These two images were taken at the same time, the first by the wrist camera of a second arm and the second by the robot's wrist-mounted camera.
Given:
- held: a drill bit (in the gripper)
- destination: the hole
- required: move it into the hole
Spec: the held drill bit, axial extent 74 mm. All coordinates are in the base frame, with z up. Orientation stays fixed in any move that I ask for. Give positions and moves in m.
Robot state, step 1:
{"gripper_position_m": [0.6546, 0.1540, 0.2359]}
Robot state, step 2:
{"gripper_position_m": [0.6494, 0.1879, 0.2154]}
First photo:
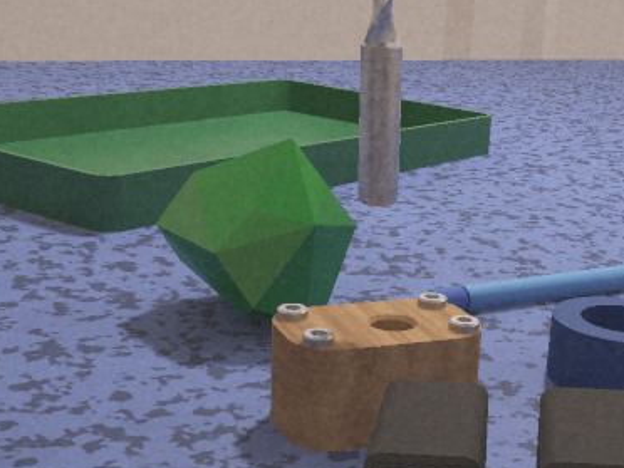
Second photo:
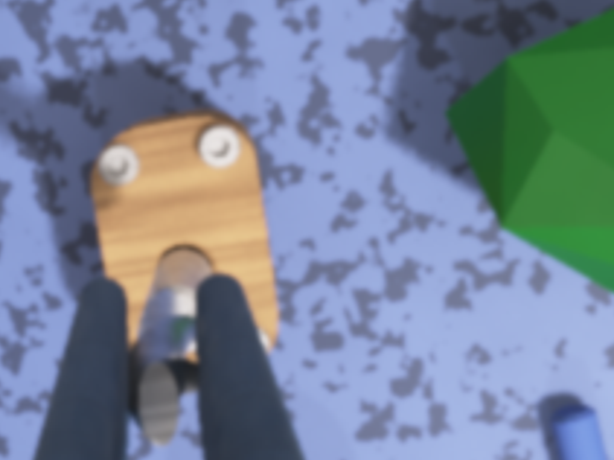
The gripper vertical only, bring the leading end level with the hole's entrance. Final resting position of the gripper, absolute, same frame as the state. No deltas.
[0.6494, 0.1879, 0.1884]
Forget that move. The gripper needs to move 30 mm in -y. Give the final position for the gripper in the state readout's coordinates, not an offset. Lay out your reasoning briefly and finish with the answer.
Now at [0.6494, 0.1879, 0.2154]
Move by [0.0000, -0.0300, 0.0000]
x: 0.6494 + 0.0000 = 0.6494
y: 0.1879 - 0.0300 = 0.1579
z: 0.2154 + 0.0000 = 0.2154
Answer: [0.6494, 0.1579, 0.2154]
